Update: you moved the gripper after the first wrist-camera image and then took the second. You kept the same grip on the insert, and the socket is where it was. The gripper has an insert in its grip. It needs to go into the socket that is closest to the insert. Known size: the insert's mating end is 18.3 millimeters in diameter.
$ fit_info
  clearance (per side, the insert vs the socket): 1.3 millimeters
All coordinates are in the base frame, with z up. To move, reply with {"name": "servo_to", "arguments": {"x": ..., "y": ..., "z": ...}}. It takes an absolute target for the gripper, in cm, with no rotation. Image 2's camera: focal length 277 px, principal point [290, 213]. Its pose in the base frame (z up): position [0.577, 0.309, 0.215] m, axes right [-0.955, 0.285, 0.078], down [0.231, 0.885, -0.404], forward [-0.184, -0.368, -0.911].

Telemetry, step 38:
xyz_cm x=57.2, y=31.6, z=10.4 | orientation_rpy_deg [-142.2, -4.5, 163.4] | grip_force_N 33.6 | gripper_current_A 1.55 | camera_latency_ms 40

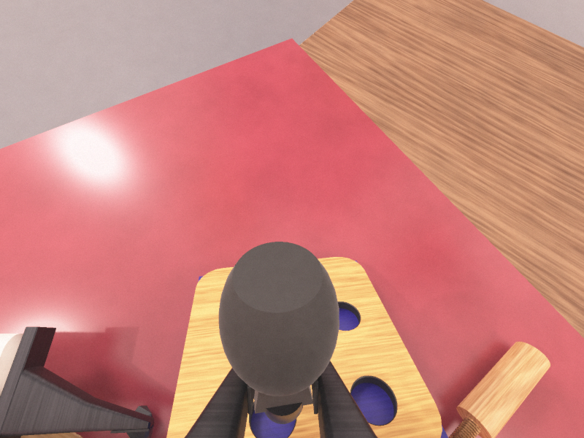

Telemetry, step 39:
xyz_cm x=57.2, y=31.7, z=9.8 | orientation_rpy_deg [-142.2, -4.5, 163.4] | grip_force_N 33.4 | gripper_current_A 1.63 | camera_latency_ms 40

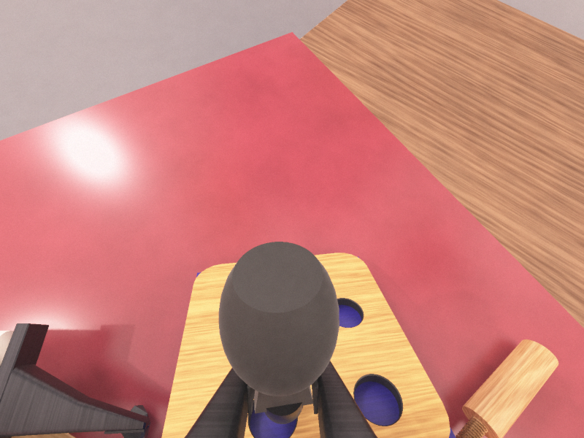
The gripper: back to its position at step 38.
{"name": "servo_to", "arguments": {"x": 57.2, "y": 31.6, "z": 10.4}}
